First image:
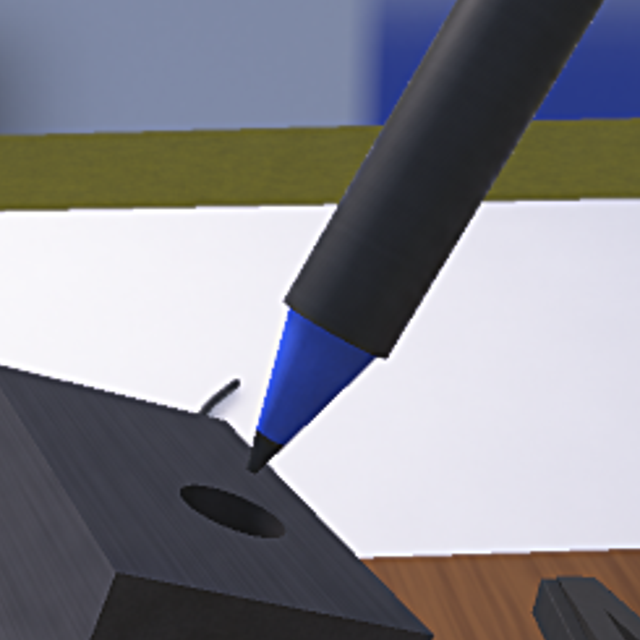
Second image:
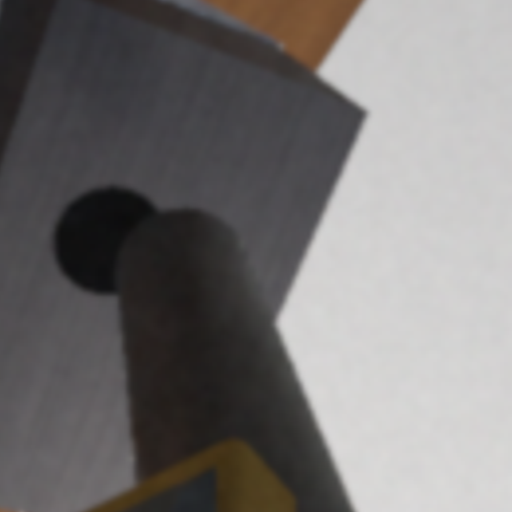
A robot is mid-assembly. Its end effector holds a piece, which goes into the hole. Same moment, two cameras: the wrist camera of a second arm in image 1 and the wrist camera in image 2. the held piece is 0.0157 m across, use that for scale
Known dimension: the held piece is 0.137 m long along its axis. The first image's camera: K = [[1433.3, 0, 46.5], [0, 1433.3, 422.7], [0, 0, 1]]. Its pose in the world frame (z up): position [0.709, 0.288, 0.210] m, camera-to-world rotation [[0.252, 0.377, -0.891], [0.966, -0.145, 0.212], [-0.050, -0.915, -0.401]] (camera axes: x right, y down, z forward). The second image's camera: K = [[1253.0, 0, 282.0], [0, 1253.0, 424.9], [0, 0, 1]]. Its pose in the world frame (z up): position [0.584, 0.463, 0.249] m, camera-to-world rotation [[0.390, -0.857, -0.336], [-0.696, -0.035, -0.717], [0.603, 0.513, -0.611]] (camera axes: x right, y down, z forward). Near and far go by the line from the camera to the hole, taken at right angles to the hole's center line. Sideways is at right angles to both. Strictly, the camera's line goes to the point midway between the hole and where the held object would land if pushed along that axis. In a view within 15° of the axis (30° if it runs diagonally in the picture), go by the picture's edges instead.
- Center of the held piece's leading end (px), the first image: (251, 471)
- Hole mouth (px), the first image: (232, 511)
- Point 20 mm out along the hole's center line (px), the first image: (284, 384)
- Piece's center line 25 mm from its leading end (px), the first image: (346, 310)
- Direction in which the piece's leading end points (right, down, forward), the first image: [-0.47, 0.85, 0.23]
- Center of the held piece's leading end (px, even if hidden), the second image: (170, 222)
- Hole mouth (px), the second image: (111, 242)
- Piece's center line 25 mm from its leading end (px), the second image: (185, 281)
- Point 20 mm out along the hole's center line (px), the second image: (139, 295)
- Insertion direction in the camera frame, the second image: [-0.29, -0.46, 0.84]
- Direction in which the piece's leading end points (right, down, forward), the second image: [-0.15, -0.41, 0.90]
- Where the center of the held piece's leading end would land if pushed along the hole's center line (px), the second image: (156, 201)
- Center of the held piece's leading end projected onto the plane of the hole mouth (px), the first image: (227, 528)

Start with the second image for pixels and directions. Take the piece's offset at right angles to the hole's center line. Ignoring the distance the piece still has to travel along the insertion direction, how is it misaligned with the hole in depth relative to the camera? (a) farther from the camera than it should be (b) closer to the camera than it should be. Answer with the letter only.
b

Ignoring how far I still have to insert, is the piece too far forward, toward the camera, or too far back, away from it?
It's too far forward.

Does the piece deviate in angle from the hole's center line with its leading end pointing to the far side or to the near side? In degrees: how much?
7.3° to the far side

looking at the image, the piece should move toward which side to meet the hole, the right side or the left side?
the left side

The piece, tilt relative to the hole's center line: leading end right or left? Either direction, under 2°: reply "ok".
Right

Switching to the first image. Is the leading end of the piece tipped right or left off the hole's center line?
Left

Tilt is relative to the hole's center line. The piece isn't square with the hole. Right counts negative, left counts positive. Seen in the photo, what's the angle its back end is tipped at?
-8.2°
